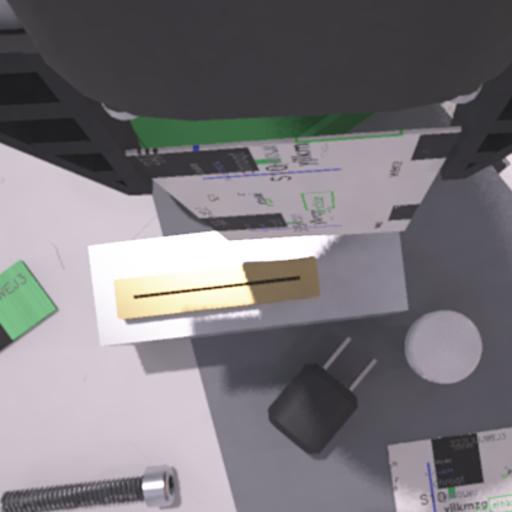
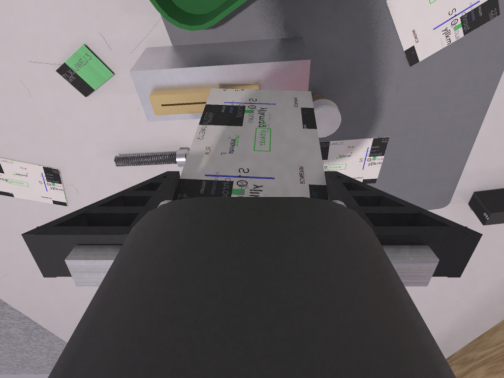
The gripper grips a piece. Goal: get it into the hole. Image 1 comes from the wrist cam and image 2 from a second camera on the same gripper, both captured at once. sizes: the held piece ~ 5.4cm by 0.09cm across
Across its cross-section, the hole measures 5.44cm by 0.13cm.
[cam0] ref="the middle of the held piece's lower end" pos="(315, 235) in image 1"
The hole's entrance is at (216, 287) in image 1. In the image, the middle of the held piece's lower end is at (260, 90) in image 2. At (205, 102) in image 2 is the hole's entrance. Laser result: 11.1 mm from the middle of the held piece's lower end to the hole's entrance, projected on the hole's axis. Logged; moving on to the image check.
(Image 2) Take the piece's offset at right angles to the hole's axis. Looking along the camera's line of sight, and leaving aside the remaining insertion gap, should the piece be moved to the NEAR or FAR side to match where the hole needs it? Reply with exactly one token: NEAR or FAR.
FAR
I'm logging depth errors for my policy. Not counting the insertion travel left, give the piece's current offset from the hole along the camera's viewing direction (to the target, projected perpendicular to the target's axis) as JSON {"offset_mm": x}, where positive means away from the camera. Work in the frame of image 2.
{"offset_mm": -18}
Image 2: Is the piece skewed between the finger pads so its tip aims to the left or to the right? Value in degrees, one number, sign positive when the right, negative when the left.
3.7
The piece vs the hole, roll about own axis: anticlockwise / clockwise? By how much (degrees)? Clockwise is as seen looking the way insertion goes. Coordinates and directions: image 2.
clockwise, 3.7 degrees
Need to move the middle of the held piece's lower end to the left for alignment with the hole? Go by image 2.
yes
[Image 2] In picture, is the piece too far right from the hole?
Yes
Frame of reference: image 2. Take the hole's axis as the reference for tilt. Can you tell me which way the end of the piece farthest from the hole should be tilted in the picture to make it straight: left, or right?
Right
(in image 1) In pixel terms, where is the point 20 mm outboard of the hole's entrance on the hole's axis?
(206, 281)
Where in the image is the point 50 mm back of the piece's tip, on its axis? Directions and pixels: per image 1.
(304, 195)
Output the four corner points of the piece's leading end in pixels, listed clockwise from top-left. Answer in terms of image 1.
(232, 238), (399, 228), (399, 231), (232, 241)
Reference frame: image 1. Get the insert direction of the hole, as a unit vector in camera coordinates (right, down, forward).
[-0.01, 0.00, 1.00]
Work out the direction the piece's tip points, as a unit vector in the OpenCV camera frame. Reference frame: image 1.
[0.06, 0.00, 1.00]
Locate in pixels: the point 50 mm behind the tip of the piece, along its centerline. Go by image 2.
(255, 146)
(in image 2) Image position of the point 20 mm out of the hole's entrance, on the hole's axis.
(201, 120)
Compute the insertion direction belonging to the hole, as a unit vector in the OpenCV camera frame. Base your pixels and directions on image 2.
[0.00, -0.71, 0.71]
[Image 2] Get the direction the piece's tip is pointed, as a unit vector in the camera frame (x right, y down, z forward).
[0.07, -0.71, 0.70]
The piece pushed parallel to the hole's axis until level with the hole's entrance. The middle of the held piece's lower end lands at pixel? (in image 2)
(260, 81)
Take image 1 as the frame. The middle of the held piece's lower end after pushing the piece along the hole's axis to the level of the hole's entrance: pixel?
(315, 241)
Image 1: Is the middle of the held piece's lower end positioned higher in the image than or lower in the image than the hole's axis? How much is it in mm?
higher, 15 mm
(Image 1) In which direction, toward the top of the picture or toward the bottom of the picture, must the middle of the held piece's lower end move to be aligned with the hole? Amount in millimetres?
down, 15 mm
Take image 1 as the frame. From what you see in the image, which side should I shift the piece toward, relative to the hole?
The left
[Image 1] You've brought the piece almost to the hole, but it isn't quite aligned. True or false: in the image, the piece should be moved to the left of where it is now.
True
